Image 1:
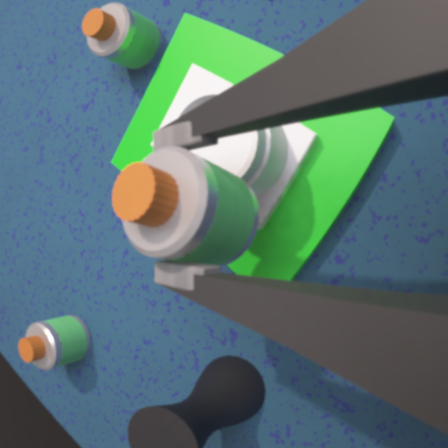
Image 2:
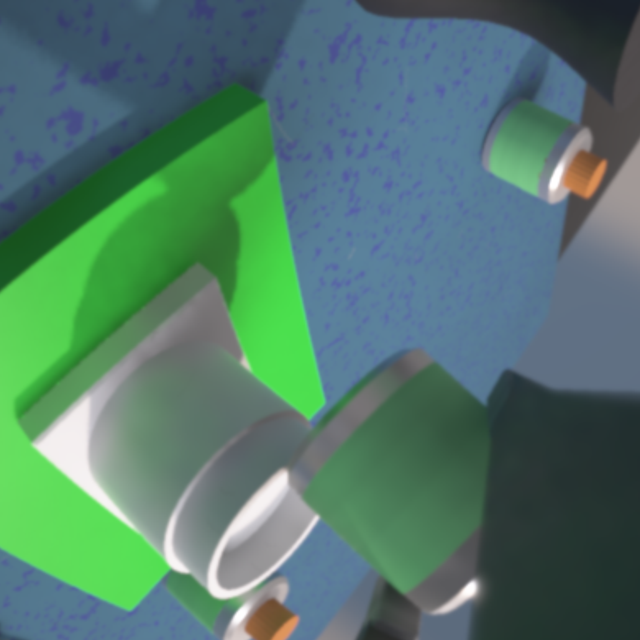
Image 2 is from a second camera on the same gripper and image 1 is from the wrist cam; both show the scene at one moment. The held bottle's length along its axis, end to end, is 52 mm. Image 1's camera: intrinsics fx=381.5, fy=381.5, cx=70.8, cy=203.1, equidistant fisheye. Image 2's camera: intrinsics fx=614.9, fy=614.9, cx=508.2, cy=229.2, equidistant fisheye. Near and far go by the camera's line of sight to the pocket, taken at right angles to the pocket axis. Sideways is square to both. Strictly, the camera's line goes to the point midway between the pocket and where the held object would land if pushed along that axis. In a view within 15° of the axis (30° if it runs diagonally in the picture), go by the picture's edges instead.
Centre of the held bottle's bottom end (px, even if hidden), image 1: (219, 220)
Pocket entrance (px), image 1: (209, 139)
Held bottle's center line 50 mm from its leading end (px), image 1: (137, 192)
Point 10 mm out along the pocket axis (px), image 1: (198, 135)
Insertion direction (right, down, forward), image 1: [0.75, 0.02, 0.66]
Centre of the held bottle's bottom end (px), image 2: (350, 411)
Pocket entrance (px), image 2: (278, 525)
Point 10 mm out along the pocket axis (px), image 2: (311, 552)
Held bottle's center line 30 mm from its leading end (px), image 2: (460, 513)
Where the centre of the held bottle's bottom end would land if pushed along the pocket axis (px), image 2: (334, 400)
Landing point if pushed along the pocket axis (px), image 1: (224, 220)

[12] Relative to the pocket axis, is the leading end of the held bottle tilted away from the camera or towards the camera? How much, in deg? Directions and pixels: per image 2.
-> Towards, 11.2°

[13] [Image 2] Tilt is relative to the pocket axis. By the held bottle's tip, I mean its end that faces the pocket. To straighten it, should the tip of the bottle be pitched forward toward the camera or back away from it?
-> The tip should be pitched back away from the camera.

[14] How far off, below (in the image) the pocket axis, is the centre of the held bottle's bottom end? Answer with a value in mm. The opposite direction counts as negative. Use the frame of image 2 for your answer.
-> -30
